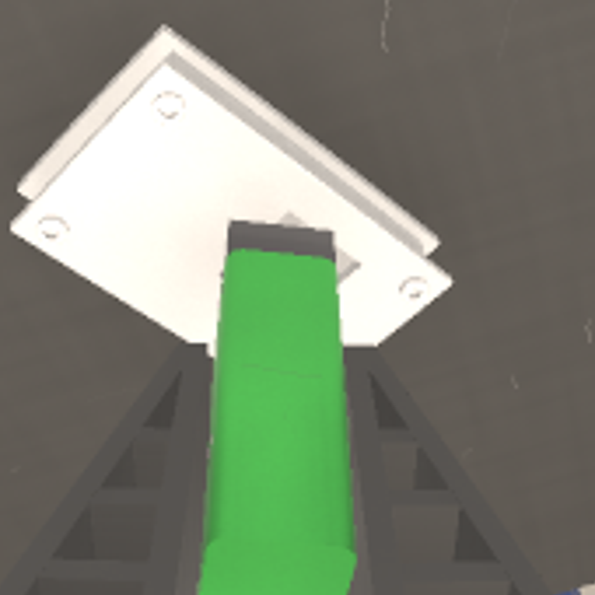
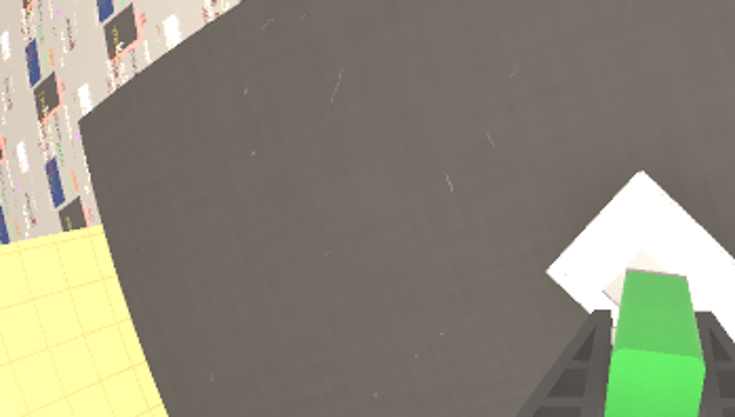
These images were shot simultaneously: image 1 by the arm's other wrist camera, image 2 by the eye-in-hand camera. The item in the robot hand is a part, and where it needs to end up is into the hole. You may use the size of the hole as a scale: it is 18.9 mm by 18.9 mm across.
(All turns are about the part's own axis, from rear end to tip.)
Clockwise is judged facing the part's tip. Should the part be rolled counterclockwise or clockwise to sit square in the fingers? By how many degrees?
clockwise, 7°
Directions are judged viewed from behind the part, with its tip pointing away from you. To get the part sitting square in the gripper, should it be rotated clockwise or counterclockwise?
counterclockwise
